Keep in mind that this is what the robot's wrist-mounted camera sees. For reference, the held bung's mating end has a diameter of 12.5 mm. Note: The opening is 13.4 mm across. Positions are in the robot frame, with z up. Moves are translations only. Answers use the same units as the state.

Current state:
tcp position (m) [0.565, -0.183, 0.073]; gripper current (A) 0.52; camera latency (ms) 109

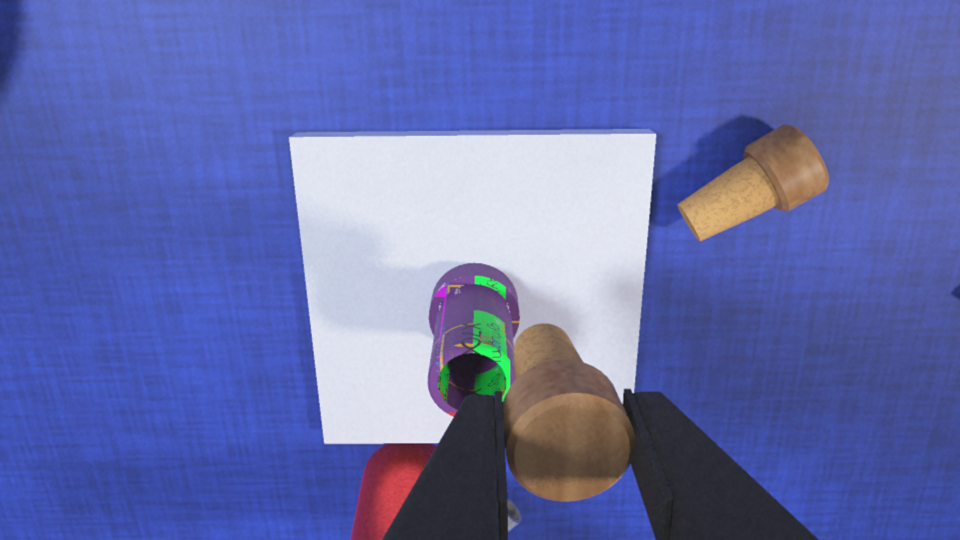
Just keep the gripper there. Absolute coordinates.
[0.565, -0.183, 0.073]
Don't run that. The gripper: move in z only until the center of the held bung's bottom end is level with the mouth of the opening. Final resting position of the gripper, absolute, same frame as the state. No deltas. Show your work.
Now at [0.565, -0.183, 0.073]
Move by [0.000, 0.000, -0.009]
x: 0.565 + 0.000 = 0.565
y: -0.183 + 0.000 = -0.183
z: 0.073 - 0.009 = 0.064
Final answer: [0.565, -0.183, 0.064]
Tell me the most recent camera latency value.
109 ms
